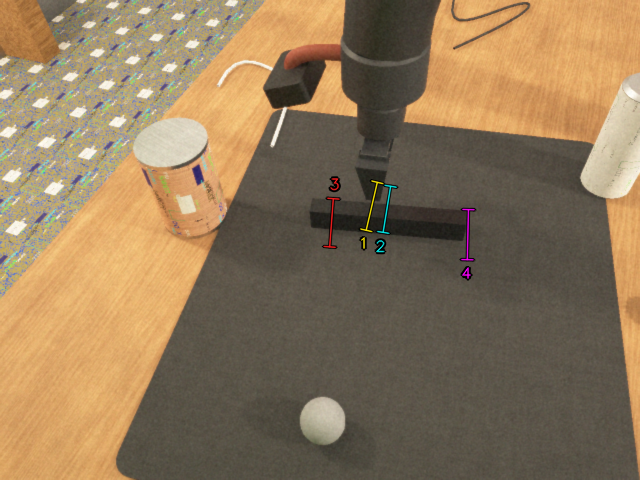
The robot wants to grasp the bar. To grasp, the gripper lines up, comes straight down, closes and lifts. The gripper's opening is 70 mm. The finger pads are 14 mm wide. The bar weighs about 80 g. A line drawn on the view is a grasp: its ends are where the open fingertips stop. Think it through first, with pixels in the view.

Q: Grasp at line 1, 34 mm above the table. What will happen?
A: Open fingertips: [366, 230] and [377, 182]
Way in: clear.
Between the pads: nothing. They close 7 mm short of it.
Answer: The fingers miss it, and close on air.
